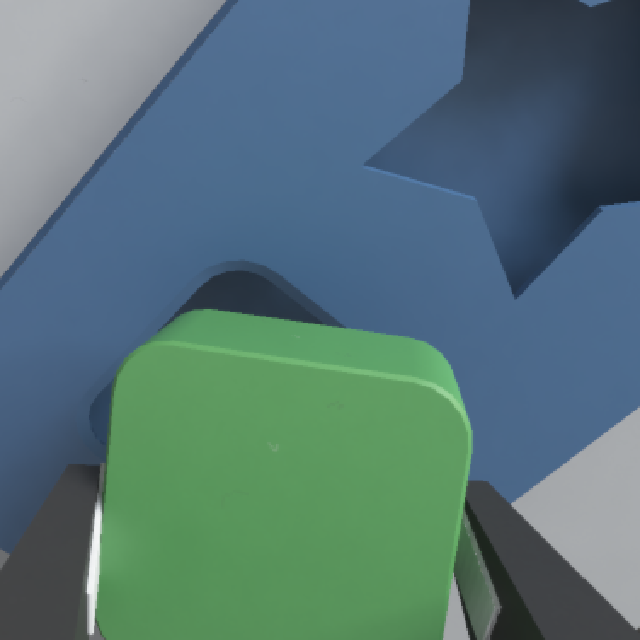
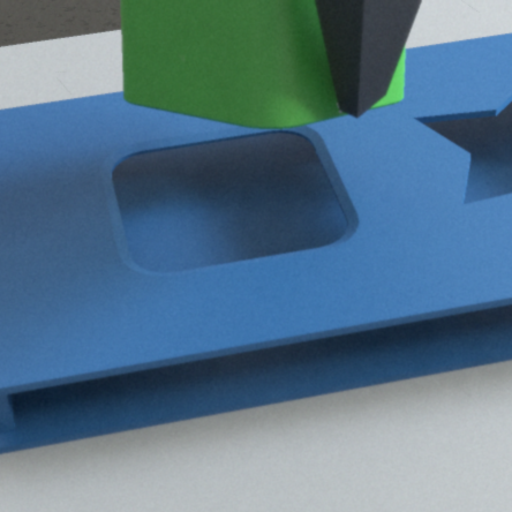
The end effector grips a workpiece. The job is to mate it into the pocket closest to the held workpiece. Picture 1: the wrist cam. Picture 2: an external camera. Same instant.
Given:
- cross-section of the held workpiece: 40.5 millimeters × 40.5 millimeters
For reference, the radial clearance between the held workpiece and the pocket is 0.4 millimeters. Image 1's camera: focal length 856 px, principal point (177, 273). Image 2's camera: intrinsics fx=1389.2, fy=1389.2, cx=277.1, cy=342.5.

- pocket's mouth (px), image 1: (246, 417)
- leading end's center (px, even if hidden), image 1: (290, 464)
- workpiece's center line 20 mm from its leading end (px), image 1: (272, 524)
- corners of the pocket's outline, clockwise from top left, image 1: (233, 254), (429, 409), (256, 554), (70, 425)
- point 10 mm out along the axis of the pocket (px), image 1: (246, 455)
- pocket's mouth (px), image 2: (225, 193)
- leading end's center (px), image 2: (263, 99)
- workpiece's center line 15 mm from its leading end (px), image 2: (264, 16)
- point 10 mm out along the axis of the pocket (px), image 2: (222, 149)
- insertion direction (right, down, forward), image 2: [0.04, 0.75, 0.66]
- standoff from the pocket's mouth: 1.97 cm
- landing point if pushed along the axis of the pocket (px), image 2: (268, 188)
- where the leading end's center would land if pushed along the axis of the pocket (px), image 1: (283, 386)
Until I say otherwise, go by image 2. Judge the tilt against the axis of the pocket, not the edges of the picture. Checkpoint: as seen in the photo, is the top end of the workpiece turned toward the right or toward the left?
right
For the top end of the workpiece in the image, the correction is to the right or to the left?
left
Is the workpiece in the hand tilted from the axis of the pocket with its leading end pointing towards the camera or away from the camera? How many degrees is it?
towards, 20°
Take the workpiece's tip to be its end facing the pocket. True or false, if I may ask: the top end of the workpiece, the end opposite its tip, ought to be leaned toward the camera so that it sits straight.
True
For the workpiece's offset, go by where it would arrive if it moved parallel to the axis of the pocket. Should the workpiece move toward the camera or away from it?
toward
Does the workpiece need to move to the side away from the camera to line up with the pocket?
No
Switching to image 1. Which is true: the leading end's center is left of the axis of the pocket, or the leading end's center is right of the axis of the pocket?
right
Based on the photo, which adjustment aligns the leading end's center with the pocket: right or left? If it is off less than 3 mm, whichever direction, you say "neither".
left
